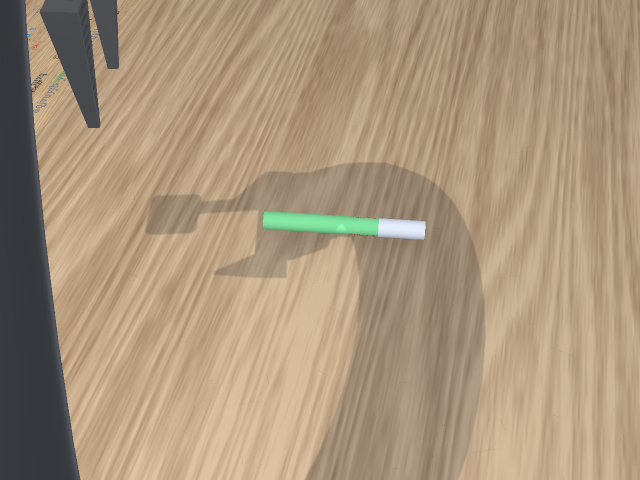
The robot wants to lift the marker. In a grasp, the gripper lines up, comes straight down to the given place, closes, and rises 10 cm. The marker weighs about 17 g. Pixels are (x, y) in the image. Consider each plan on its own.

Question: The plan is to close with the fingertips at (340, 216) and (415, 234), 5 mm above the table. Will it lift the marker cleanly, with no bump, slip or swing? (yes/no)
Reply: no

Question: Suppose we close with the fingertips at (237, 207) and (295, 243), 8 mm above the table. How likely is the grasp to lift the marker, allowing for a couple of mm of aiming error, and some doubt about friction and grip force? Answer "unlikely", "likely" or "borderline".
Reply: unlikely

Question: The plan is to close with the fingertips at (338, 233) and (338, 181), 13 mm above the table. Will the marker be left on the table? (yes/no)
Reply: yes
